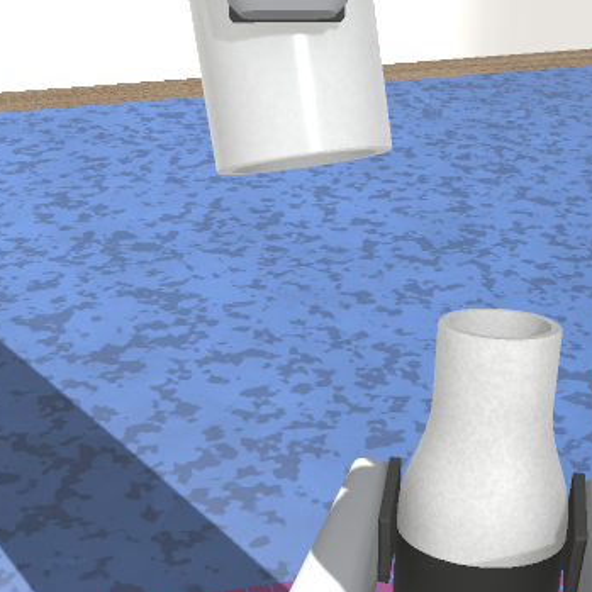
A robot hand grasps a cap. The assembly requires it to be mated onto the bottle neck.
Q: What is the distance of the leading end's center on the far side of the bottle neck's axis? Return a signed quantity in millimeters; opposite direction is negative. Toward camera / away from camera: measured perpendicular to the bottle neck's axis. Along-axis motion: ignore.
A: -4.0
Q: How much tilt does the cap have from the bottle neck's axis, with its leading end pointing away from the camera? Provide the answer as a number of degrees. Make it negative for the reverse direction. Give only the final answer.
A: -9.2
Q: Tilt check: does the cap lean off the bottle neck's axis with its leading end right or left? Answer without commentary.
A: right
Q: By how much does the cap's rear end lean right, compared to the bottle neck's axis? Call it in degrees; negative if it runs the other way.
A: -10.4
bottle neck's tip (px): (500, 323)
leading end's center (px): (304, 162)
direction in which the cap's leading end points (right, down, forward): [0.14, 0.96, 0.25]
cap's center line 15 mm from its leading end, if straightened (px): (306, 52)
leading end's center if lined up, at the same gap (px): (515, 168)
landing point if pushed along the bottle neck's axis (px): (302, 319)
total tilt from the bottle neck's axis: 13.8 degrees
